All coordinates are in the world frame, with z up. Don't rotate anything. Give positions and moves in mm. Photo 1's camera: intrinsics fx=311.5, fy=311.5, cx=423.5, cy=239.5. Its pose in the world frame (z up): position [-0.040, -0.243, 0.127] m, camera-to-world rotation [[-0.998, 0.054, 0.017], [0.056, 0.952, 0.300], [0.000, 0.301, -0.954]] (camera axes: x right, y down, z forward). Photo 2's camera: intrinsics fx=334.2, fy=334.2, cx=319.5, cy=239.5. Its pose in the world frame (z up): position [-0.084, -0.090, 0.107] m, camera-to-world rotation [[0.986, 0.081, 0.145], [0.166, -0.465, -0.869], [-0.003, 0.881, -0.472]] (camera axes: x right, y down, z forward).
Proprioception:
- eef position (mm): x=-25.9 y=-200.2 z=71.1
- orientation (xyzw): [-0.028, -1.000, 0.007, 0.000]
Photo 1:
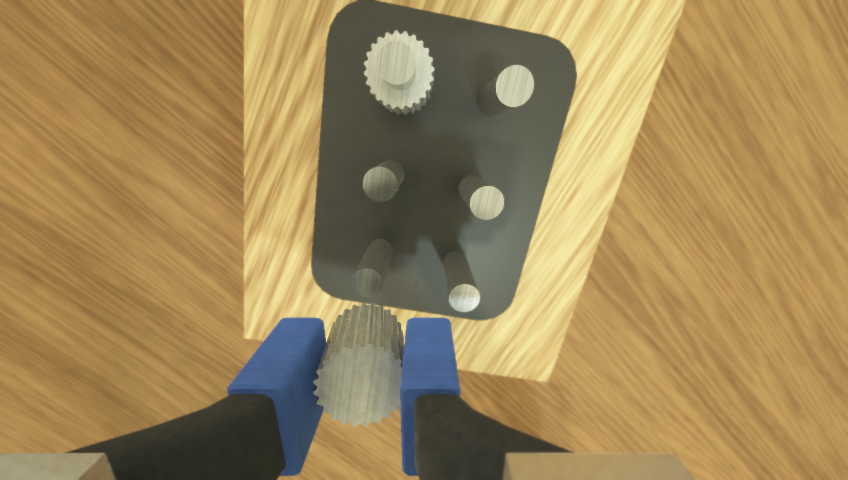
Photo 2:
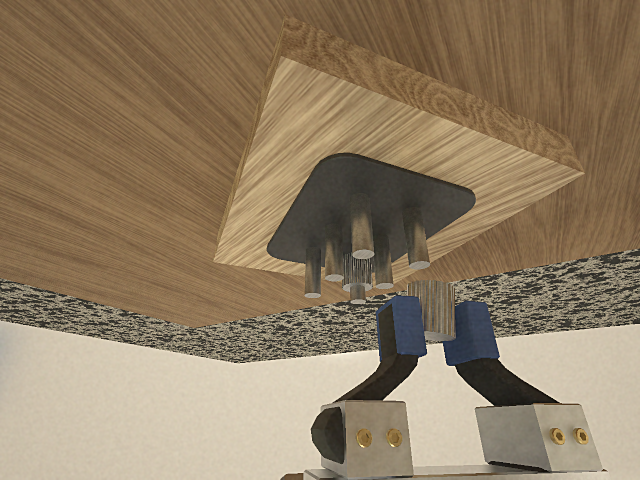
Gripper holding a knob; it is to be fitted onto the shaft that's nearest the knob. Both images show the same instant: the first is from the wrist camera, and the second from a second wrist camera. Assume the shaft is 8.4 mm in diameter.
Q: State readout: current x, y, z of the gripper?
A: x=-25.9 y=-200.2 z=71.1
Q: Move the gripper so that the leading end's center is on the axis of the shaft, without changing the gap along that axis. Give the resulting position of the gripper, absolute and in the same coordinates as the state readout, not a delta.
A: x=-24.7 y=-208.1 z=71.1
